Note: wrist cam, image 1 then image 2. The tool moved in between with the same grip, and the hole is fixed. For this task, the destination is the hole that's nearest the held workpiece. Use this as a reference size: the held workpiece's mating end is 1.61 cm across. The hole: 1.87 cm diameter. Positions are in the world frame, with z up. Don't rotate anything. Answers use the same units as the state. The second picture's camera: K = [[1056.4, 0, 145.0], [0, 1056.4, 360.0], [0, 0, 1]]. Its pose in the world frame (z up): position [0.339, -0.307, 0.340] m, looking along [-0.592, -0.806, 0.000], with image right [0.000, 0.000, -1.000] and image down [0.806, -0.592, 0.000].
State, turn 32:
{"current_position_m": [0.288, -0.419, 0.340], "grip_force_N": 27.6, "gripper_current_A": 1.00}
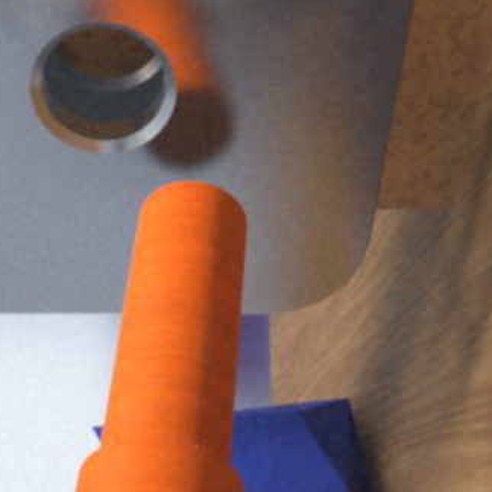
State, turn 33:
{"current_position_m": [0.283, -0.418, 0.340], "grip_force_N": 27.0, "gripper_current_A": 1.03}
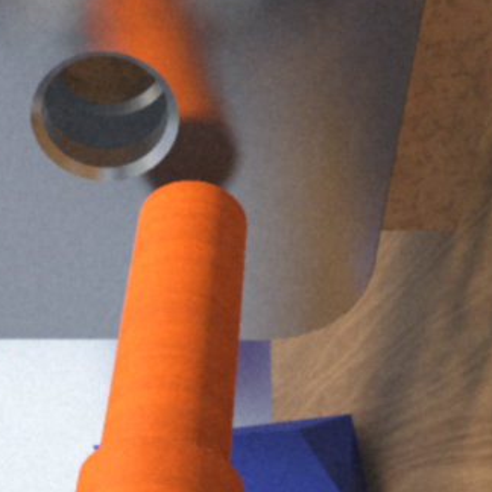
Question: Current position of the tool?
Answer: [0.283, -0.418, 0.340]
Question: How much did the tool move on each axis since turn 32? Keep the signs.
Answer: [-0.005, 0.001, 0.000]
